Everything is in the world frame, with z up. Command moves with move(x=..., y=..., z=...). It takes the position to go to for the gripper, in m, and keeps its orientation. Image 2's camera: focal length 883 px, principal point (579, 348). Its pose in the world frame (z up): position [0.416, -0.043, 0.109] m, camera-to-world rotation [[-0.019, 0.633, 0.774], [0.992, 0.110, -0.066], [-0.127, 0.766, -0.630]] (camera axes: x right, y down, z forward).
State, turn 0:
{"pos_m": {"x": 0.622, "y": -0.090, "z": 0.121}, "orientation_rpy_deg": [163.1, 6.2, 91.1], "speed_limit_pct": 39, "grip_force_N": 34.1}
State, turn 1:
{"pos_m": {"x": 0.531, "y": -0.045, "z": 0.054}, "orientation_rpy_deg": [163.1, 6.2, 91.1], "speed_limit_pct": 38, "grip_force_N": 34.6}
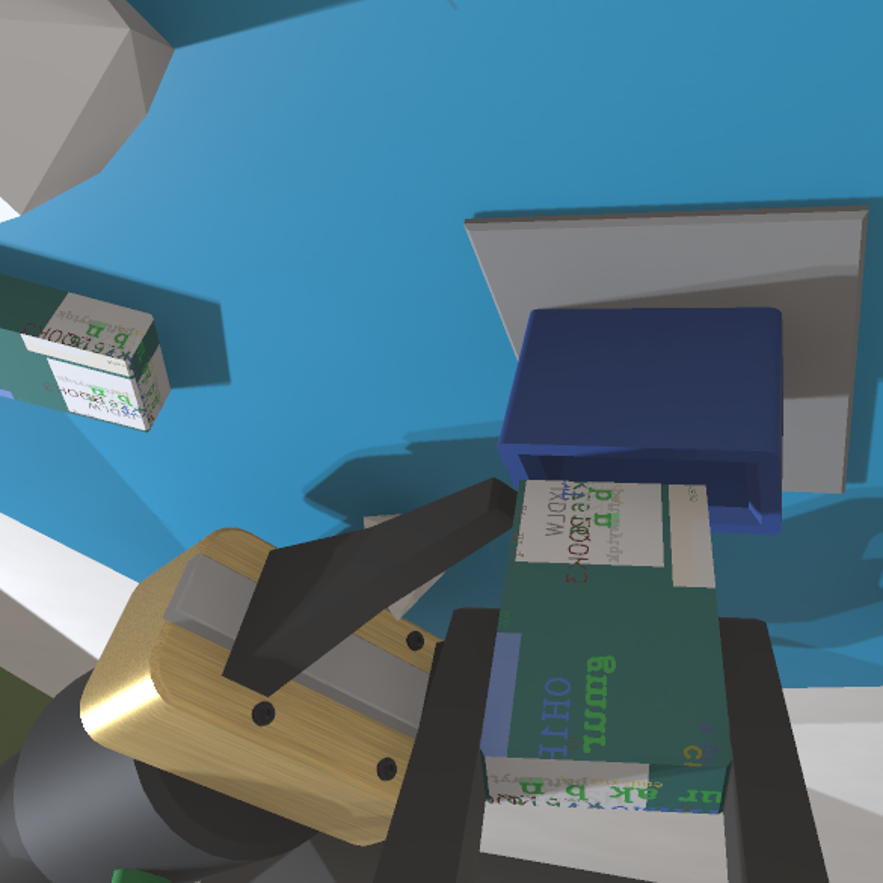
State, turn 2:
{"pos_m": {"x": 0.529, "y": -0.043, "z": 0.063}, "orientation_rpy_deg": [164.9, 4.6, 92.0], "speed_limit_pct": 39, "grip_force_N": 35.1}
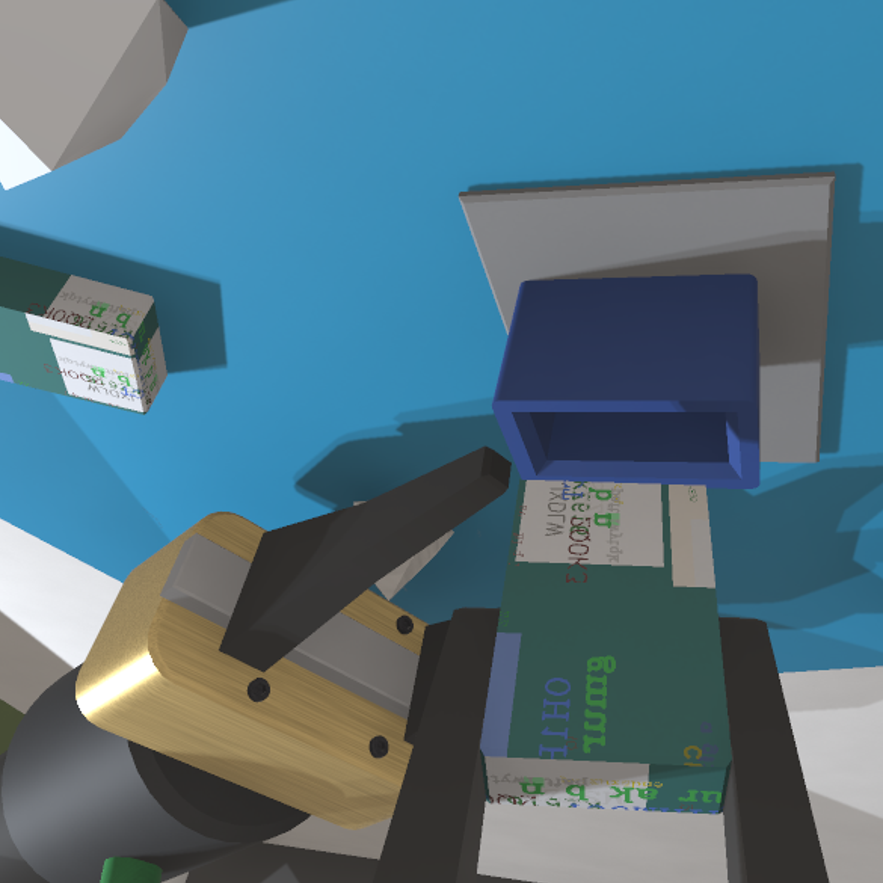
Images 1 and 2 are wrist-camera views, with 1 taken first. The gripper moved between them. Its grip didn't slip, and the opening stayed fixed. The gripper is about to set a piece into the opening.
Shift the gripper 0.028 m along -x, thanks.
move(x=0.501, y=-0.043, z=0.063)
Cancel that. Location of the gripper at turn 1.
{"x": 0.531, "y": -0.045, "z": 0.054}
